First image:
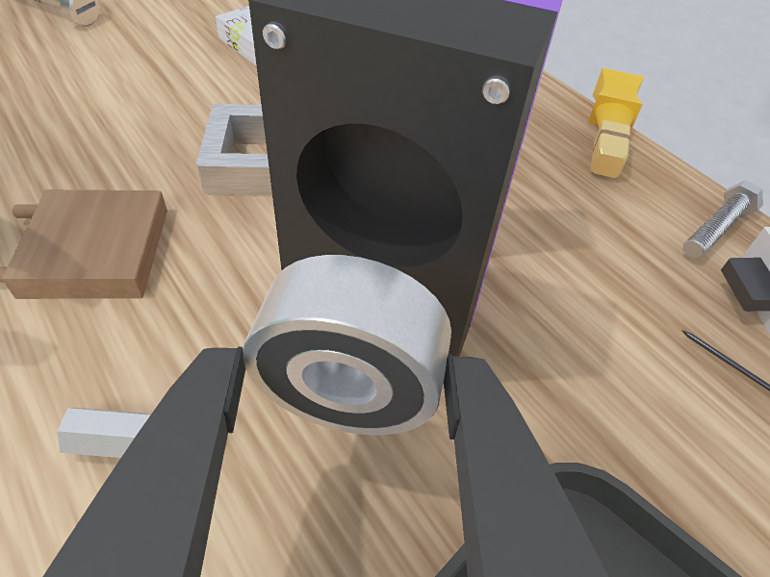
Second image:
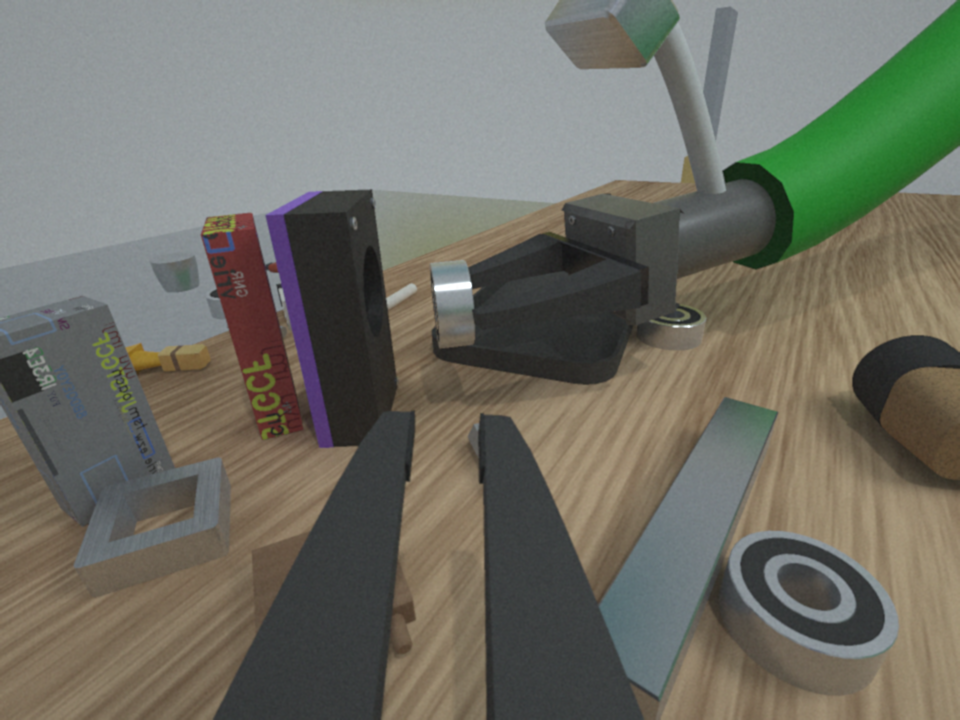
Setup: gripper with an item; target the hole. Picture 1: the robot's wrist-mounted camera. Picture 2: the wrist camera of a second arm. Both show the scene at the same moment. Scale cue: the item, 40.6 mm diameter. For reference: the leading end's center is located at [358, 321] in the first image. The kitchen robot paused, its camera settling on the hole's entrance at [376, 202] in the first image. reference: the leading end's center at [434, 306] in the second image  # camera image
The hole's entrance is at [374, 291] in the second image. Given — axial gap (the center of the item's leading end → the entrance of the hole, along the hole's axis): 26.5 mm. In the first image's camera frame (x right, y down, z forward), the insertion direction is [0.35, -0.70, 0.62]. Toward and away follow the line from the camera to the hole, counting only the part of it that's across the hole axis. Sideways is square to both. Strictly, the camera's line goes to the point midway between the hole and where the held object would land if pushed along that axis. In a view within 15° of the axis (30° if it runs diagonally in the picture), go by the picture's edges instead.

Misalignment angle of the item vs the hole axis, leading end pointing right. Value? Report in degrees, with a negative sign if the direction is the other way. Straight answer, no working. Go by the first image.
-8
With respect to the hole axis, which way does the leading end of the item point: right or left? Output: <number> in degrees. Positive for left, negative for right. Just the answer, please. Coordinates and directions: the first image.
8
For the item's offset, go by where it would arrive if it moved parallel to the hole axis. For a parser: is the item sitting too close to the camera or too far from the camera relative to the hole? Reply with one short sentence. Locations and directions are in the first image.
It is too far from the camera.
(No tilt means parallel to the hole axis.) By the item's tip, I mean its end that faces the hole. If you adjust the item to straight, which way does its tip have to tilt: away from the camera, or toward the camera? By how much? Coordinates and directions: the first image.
Toward the camera, 3 degrees
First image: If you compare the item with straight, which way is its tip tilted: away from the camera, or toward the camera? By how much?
Away from the camera, 3 degrees
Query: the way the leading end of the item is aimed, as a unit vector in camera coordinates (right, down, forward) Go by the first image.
[0.21, -0.73, 0.65]
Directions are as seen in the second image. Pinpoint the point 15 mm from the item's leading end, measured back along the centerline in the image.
[465, 302]
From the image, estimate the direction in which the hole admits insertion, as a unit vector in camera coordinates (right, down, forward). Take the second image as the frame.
[-1.00, 0.04, 0.00]
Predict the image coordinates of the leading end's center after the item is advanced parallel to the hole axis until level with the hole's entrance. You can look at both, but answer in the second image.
[379, 308]
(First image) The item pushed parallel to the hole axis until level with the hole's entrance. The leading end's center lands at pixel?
[399, 242]
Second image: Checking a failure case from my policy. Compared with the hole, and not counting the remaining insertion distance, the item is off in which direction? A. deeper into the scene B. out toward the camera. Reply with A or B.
A
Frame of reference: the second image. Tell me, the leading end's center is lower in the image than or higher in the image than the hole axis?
Lower
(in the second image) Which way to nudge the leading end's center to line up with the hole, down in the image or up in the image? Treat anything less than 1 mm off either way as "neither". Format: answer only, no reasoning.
Up
